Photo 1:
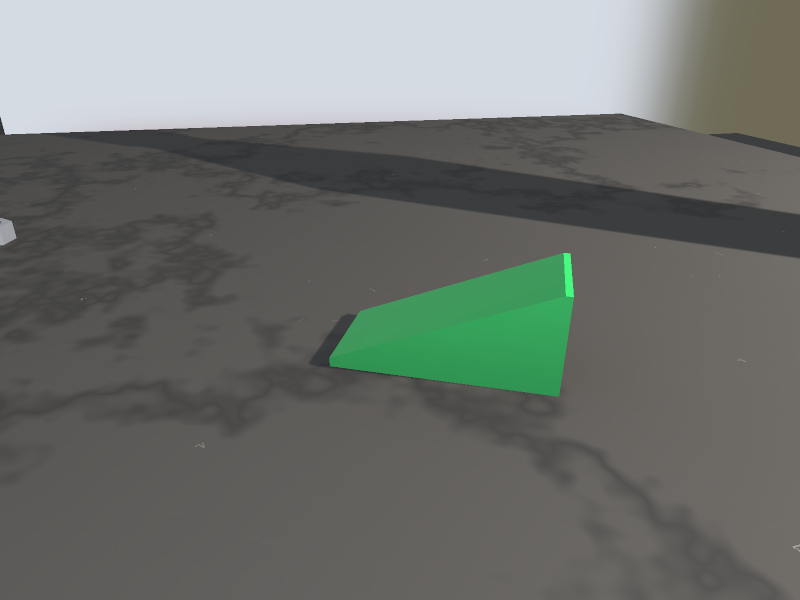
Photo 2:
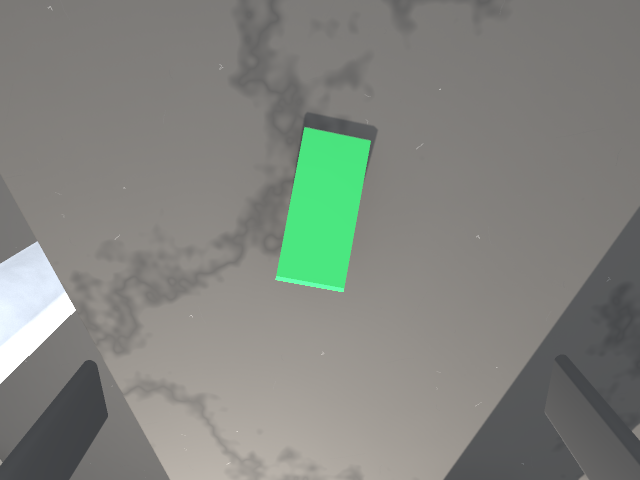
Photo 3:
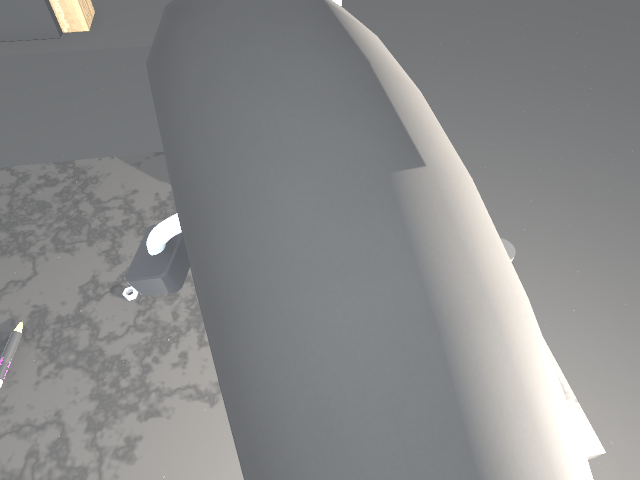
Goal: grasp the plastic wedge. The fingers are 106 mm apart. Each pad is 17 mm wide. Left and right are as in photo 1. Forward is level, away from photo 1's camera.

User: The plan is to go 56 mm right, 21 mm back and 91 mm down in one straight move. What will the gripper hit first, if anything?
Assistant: Nothing
